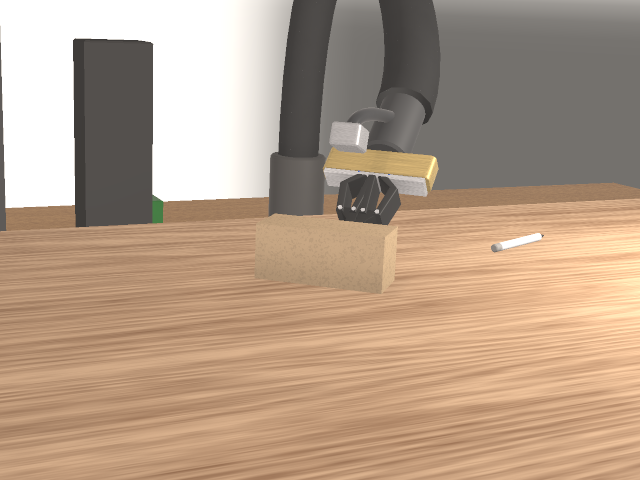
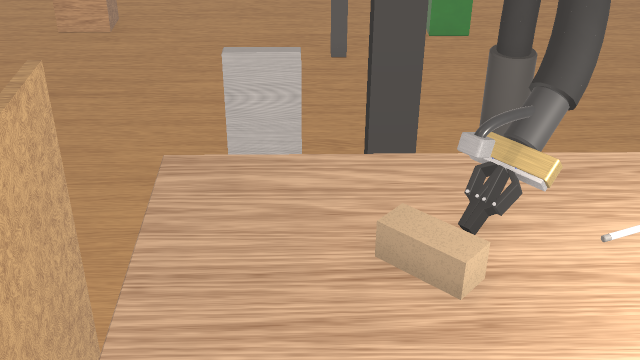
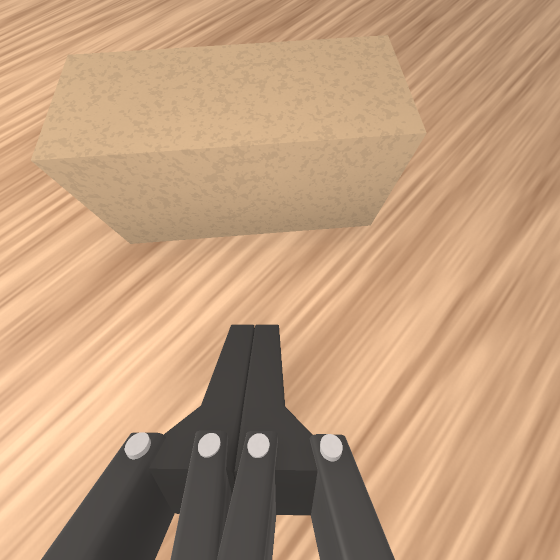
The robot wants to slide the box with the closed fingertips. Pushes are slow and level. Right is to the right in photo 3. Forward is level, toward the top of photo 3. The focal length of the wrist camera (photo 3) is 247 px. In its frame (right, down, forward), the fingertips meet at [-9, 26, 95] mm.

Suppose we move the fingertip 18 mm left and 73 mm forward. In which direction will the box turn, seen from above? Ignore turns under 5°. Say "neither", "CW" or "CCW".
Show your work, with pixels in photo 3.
The push goes from [256, 348] to [224, 193].
In photo 3, it goes mostly up.
The center of mass is at [242, 153]. Projected to the push's height, it's at [247, 179].
The push's line passes left of the center of mass.
Pushing up, left of the center of mass, turns it clockwise.
Answer: CW

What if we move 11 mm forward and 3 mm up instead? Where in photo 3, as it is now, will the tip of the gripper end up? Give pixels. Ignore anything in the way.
[256, 318]

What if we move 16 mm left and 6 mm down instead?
[218, 349]

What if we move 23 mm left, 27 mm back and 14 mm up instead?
[169, 438]
